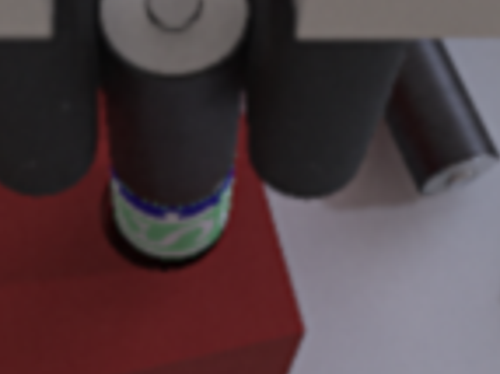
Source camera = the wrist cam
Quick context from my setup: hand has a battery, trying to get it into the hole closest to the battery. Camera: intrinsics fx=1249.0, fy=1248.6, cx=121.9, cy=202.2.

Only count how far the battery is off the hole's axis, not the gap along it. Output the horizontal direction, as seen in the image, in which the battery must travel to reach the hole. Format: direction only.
left
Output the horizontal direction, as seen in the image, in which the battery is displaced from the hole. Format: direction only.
right
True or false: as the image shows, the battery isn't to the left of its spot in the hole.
True
